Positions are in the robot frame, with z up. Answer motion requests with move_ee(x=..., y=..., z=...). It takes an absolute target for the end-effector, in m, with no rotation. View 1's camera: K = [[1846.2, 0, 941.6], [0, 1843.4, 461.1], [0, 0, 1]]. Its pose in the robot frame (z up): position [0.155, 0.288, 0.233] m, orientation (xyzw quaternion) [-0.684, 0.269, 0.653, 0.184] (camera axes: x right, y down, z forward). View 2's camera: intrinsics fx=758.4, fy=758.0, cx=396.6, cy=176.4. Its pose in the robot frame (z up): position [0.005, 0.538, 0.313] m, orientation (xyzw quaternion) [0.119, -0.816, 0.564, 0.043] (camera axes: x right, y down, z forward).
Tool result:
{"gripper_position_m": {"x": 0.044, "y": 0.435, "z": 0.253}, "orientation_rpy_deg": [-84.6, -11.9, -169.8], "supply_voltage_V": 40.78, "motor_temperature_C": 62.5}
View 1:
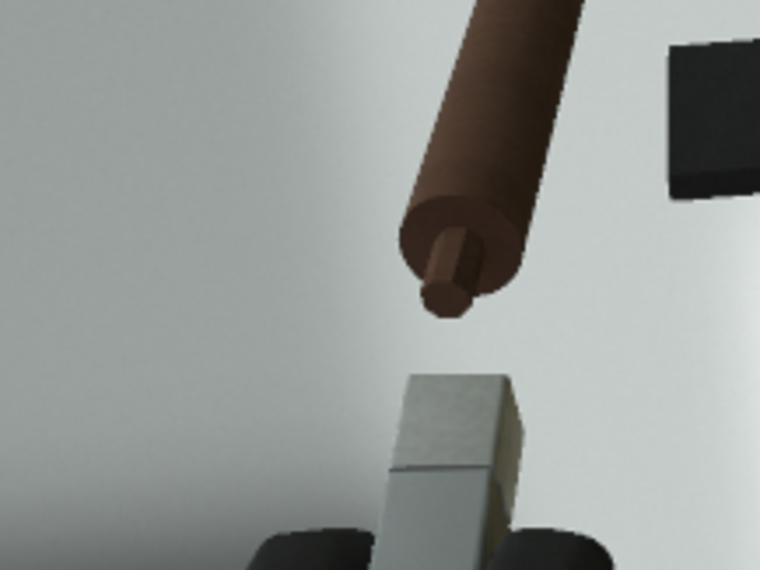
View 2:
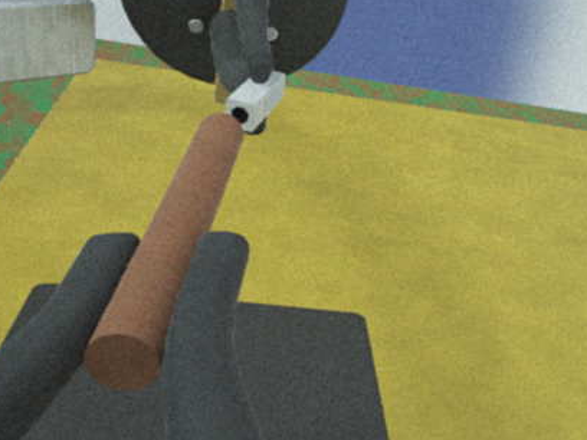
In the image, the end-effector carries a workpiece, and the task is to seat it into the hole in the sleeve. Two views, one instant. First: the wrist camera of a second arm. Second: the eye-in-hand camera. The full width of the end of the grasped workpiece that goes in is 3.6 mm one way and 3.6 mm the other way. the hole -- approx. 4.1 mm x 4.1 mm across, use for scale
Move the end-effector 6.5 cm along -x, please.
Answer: move_ee(x=-0.021, y=0.435, z=0.253)
